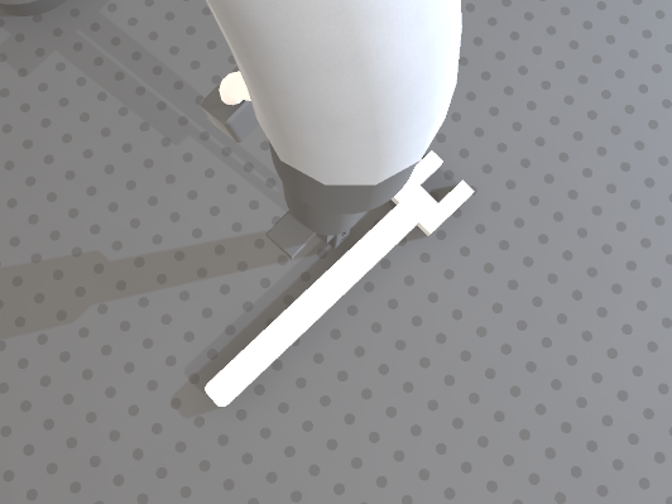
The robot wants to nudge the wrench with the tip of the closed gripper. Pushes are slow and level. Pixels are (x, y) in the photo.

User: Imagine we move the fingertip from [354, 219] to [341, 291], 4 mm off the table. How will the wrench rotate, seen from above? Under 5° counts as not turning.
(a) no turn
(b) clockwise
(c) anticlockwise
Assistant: a
